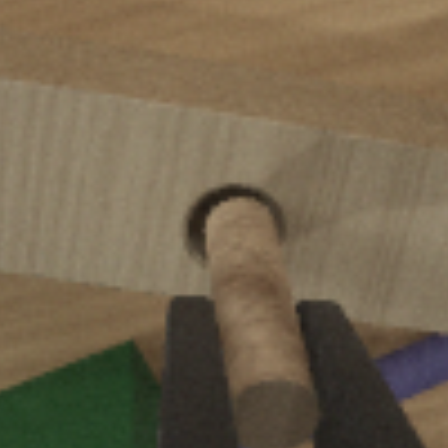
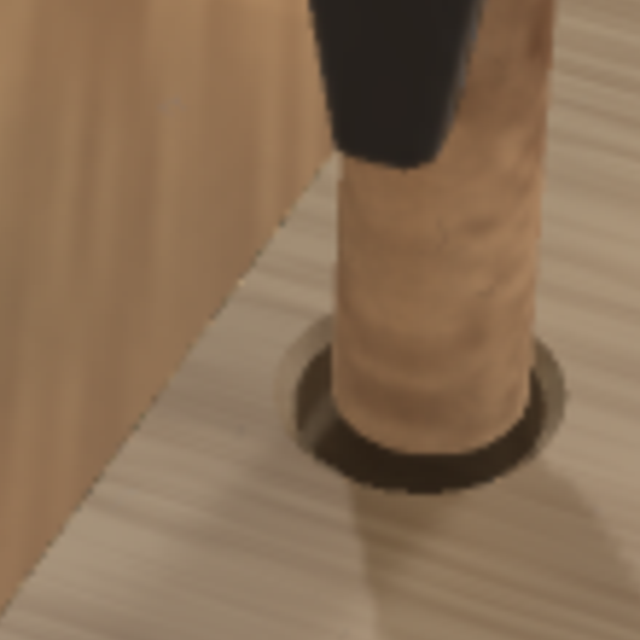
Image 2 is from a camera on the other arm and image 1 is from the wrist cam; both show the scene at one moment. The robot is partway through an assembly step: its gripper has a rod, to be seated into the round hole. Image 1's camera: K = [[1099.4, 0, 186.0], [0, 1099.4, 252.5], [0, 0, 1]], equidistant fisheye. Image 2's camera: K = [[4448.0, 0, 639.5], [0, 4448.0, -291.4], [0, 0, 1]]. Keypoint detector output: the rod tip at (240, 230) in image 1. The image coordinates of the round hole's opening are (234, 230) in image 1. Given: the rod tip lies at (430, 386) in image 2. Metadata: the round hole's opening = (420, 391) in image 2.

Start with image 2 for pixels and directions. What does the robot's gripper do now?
It's lined up and straight, so guide it straight in.
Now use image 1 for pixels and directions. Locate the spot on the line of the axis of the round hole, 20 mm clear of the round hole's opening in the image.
(245, 296)
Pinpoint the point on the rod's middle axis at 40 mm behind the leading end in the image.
(266, 379)
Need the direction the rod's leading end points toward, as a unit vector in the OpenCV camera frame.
[-0.04, -0.47, 0.88]
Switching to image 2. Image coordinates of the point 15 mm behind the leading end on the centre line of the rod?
(441, 173)
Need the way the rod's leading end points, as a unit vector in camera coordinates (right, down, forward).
[-0.06, 0.83, 0.55]
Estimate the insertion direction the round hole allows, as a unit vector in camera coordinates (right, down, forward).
[-0.06, 0.83, 0.55]
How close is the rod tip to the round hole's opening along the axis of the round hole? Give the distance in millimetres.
1.2 mm
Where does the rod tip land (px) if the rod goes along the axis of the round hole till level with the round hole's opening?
(429, 403)
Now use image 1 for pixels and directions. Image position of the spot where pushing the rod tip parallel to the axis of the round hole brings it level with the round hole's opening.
(239, 226)
